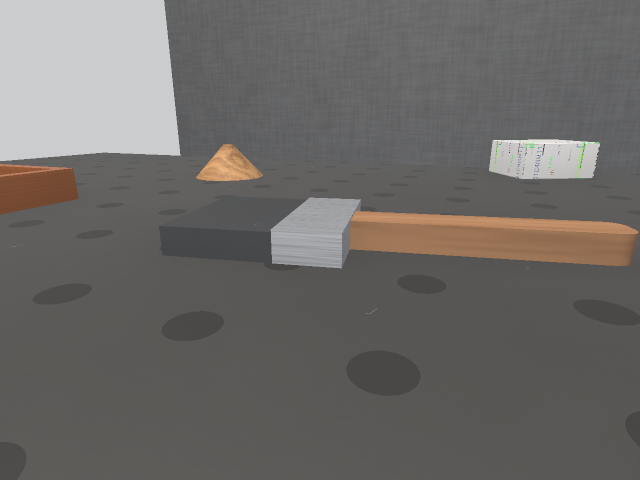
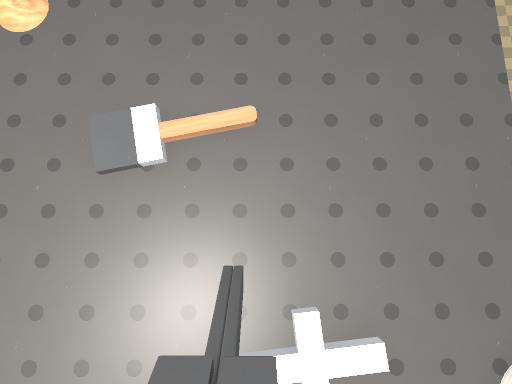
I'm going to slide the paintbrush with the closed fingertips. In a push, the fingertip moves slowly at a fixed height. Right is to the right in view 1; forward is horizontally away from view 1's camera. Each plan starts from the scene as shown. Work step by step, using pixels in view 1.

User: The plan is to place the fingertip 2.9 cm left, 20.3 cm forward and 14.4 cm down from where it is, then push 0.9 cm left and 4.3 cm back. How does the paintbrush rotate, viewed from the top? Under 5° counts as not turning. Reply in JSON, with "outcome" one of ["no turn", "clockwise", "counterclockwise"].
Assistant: Center of mass: (339, 228)
Path: (352, 205) to (339, 225)
Looking along the push, its line passes 0.1 cm right of the center of mass.
That leaves almost no lever to turn it.
Answer: {"outcome": "no turn"}

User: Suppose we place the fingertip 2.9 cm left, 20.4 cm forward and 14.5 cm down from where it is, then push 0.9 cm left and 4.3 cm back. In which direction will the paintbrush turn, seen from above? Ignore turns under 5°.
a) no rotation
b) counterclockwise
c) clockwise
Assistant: Center of mass: (339, 228)
Path: (353, 206) to (341, 226)
Looking along the push, its line passes 0.1 cm right of the center of mass.
That leaves almost no lever to turn it.
Answer: a
